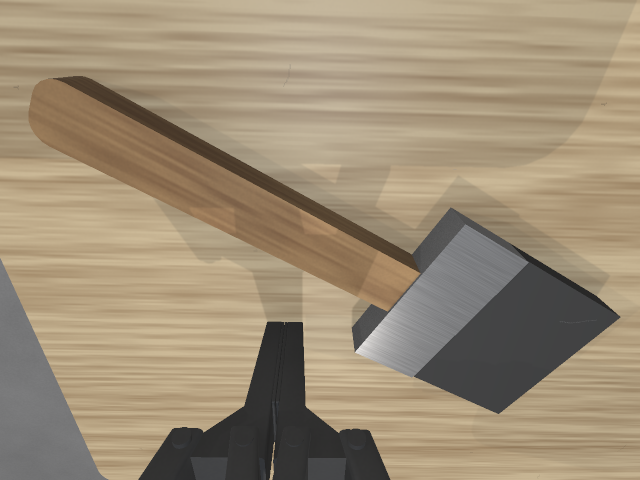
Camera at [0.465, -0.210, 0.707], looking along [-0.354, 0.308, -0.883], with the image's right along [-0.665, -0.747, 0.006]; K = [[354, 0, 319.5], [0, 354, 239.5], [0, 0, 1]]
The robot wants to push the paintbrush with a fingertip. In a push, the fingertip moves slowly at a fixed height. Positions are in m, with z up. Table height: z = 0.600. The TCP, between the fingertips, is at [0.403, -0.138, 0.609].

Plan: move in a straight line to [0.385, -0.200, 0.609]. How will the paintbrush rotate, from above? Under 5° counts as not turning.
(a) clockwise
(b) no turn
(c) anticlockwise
b
